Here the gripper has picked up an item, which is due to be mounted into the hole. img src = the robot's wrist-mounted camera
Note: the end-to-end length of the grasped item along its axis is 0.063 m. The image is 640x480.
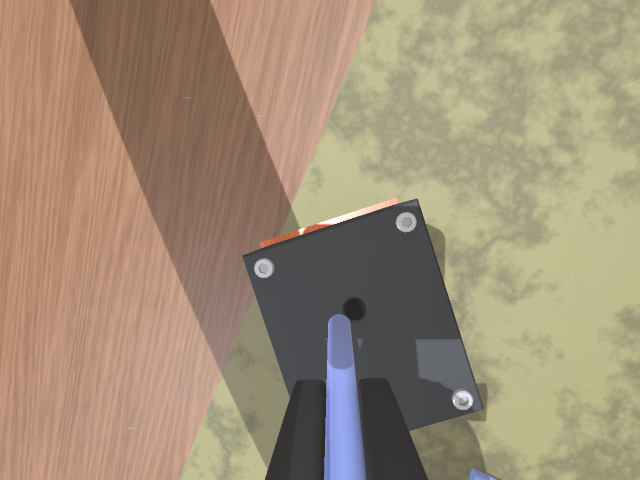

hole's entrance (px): (355, 309)
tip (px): (339, 324)
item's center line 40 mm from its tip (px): (343, 431)
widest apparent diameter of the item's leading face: 22 px
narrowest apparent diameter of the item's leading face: 20 px
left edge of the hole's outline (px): (344, 309)
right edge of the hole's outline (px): (366, 309)
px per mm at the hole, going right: 3.4
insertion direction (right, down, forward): [0.04, -0.05, 1.00]

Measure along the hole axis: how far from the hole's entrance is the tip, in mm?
Can't tell exactly when looking along the axis: about 2 to 14 mm. A look from the side would settle it.
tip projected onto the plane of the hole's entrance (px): (338, 316)

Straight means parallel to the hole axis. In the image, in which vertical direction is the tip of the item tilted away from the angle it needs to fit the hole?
Up

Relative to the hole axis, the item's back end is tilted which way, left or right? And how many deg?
0°

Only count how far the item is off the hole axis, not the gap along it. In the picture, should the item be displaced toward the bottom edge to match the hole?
No

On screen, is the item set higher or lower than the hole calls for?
lower

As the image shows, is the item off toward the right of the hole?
No

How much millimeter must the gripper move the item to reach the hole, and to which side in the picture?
4.8 mm to the right
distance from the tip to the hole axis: 5.4 mm
